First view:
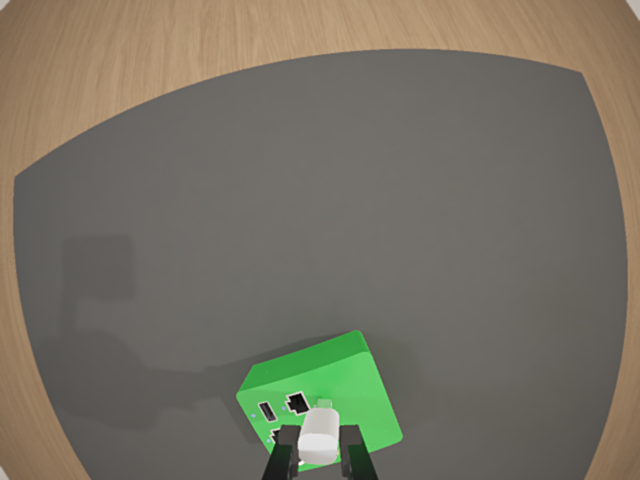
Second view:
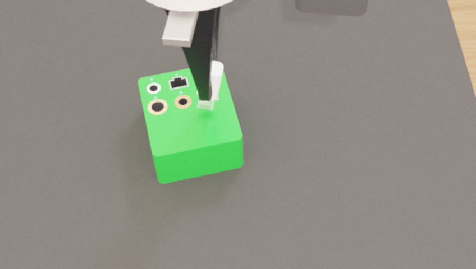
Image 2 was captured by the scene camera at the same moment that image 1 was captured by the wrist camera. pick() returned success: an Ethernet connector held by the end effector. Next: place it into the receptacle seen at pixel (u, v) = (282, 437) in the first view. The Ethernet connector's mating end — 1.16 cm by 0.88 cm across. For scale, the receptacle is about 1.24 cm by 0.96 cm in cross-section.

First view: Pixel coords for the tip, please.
(324, 409)

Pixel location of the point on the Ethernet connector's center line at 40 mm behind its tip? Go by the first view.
(317, 449)

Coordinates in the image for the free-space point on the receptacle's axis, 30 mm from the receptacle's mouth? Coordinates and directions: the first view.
(274, 473)

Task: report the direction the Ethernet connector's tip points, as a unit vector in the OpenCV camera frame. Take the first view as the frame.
[0.08, 0.19, 0.98]

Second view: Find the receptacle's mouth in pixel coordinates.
(178, 83)

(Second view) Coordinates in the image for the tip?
(205, 105)

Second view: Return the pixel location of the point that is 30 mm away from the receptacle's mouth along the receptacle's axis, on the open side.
(174, 56)

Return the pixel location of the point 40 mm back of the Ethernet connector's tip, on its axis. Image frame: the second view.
(212, 68)

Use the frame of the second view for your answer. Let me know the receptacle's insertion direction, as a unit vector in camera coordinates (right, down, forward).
[0.02, 0.58, 0.81]

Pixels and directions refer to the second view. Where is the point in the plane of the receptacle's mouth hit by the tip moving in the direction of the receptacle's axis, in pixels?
(206, 110)

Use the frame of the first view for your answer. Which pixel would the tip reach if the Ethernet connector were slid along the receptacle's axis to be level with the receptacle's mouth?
(324, 403)

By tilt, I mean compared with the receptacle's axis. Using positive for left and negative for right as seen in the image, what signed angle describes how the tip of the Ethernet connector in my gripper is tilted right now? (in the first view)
-5°

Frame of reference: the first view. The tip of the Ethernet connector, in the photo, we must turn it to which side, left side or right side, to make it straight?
left

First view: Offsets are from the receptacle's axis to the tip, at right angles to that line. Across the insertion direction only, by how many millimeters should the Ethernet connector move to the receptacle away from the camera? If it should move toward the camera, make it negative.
+27.4 mm

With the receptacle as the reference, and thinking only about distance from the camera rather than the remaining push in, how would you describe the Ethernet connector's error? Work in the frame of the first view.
Closer to the camera than the target

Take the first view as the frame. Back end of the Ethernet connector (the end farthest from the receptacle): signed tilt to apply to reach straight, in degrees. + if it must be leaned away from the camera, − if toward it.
9°

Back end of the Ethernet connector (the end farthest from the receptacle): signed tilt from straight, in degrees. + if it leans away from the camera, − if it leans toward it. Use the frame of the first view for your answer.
-9°

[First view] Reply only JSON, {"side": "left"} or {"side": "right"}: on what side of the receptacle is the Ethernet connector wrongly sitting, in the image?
{"side": "right"}

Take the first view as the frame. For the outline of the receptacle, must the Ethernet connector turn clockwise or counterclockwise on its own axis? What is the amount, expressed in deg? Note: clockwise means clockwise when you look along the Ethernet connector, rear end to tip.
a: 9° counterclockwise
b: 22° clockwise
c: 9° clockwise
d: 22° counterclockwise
d

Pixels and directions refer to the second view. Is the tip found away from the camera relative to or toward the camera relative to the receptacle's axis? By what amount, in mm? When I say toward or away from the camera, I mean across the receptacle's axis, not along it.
Toward, 29.1 mm

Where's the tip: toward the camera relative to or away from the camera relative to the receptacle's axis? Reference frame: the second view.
Toward

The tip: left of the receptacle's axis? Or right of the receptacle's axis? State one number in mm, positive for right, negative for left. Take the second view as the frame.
17.7

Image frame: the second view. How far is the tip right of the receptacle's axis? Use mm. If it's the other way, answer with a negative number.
17.7
